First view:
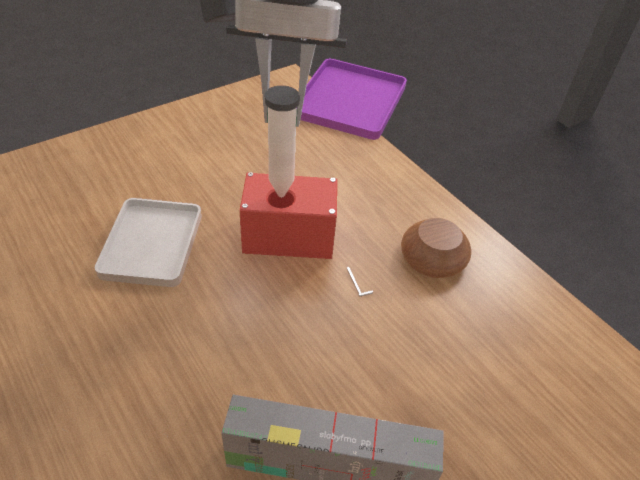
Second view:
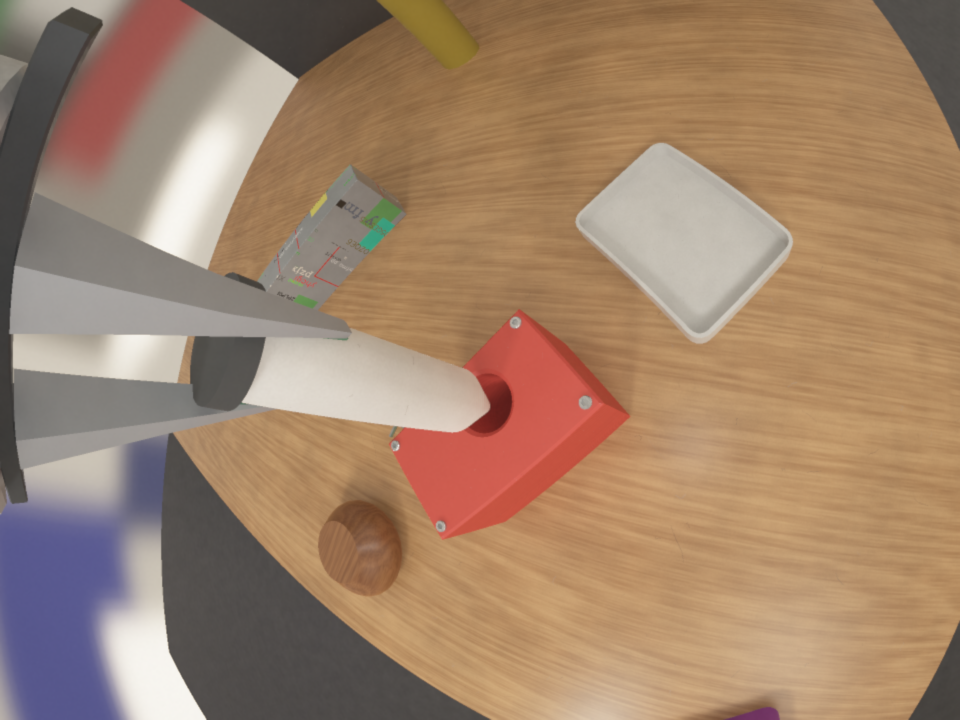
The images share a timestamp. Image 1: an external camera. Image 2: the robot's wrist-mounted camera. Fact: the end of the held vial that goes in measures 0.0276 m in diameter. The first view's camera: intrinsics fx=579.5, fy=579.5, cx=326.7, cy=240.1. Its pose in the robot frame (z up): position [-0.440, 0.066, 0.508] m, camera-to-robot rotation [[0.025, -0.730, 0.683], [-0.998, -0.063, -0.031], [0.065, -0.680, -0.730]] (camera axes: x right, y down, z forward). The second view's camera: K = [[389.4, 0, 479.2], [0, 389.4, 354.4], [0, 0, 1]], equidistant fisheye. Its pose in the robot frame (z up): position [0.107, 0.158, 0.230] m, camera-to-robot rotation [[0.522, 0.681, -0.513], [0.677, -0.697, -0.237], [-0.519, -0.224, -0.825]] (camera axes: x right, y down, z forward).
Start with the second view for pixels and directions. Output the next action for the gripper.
Move the held vial 2 mm up in the image and 2 mm away from the camera. Then slide it straight in.
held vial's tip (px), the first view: [281, 195]
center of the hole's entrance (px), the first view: [281, 197]
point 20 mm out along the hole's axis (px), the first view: [281, 184]
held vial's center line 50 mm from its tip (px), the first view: [281, 159]
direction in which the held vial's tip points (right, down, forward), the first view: [-0.06, 0.68, 0.73]
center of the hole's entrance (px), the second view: [483, 402]
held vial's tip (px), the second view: [483, 406]
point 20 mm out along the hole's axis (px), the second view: [459, 397]
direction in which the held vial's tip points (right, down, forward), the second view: [0.52, 0.22, 0.83]
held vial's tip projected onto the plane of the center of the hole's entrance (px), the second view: [485, 406]
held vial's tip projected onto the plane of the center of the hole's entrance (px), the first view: [281, 196]
